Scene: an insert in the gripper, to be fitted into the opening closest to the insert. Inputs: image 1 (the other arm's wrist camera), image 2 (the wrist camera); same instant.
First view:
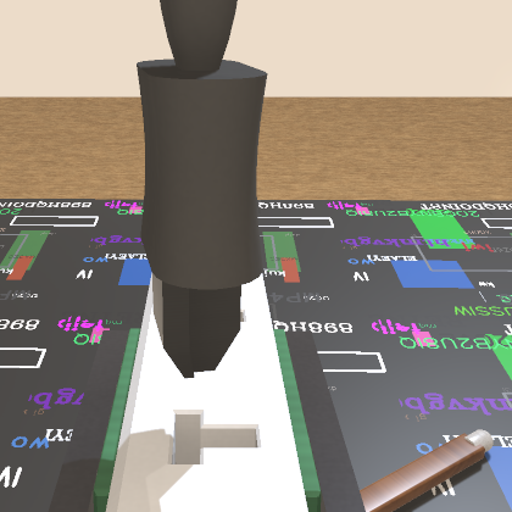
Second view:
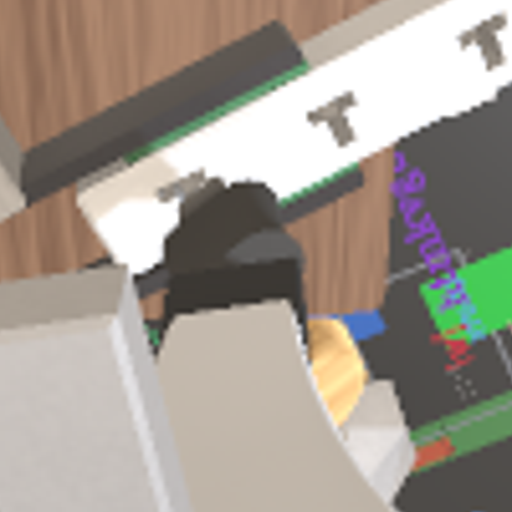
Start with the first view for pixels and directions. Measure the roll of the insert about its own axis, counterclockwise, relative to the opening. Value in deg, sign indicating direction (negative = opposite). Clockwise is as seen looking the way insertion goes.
11.0
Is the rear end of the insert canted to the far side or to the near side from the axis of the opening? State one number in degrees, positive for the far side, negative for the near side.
0.8
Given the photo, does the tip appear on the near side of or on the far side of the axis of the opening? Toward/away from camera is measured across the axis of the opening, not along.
far side
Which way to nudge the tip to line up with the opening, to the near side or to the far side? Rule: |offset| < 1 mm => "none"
near side
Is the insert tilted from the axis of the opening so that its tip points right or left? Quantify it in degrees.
0.0 deg
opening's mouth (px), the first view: x=215, y=435
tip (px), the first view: x=197, y=368
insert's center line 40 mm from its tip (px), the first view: x=197, y=50
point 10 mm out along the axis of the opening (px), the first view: x=215, y=363
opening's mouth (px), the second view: x=190, y=200
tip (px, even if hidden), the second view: x=208, y=195
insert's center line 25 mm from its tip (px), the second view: x=227, y=251
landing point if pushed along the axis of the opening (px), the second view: x=204, y=182
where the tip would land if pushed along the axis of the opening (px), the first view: x=198, y=414
